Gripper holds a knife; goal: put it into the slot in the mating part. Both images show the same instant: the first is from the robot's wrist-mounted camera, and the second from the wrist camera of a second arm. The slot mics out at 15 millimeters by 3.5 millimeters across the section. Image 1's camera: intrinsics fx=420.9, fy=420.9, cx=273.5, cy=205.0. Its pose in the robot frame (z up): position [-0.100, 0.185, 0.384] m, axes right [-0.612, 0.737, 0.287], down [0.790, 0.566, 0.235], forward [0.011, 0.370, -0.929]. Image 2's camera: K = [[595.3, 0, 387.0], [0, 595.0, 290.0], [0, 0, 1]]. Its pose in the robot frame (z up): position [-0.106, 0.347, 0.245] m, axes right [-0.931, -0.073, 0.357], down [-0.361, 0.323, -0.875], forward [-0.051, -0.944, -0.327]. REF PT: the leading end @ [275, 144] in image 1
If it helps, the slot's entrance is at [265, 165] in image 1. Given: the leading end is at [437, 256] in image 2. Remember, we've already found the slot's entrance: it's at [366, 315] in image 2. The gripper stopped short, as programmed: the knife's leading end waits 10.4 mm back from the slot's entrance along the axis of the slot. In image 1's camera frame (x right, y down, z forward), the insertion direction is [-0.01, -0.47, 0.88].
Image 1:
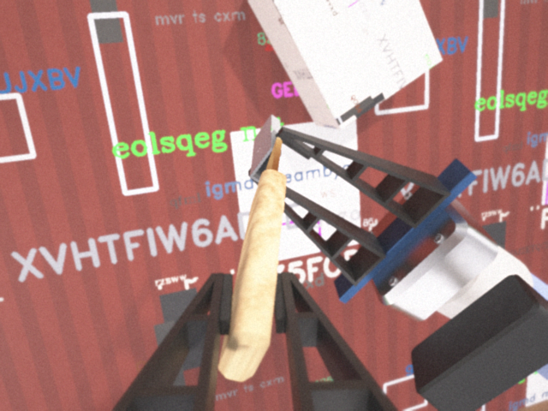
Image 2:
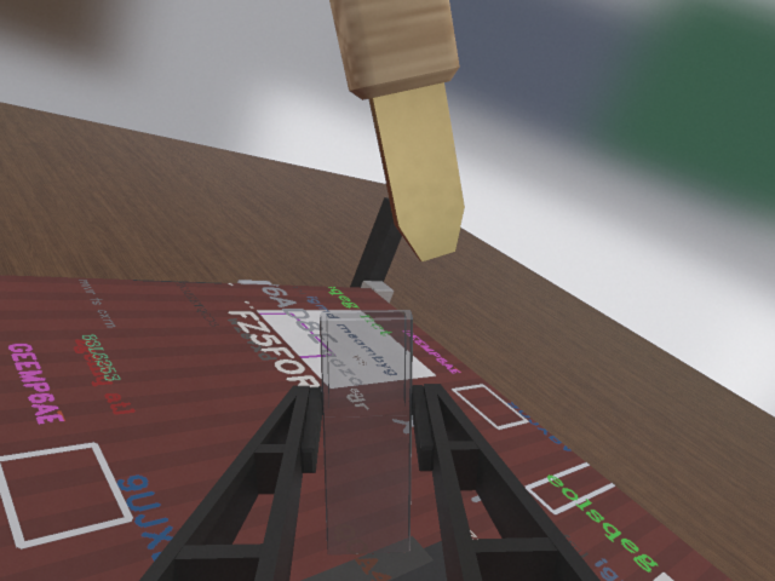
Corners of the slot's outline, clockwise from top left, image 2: [327, 313], [404, 311], [406, 317], [326, 318]

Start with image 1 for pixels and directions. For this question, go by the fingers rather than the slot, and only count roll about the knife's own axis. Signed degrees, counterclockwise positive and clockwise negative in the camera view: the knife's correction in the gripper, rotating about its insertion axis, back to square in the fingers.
15.4°

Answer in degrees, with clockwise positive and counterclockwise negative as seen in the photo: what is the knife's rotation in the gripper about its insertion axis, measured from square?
+15.4°
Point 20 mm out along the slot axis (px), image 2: [365, 210]

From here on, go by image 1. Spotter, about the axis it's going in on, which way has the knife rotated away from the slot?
Counterclockwise

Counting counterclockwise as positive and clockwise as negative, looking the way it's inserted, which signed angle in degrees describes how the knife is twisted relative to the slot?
17.8°
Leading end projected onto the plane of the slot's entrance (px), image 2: [436, 307]

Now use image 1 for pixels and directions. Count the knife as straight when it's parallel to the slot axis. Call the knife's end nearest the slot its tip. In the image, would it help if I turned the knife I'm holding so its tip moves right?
No

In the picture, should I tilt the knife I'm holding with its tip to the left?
Yes
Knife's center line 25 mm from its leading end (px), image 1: [270, 179]

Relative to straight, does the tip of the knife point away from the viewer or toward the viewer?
toward

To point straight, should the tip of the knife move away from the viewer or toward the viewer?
away

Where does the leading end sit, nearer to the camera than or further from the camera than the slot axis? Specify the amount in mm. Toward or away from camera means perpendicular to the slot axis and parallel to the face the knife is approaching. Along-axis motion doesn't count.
Nearer, 13.9 mm
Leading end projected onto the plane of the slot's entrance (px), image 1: [275, 136]

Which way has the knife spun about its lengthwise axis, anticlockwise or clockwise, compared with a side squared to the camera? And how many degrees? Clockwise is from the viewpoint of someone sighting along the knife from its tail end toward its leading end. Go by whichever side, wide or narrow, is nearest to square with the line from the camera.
Clockwise, 9.3°
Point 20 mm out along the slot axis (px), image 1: [264, 185]

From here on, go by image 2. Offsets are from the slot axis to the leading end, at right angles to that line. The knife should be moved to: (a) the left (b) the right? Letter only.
a

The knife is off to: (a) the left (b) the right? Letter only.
b
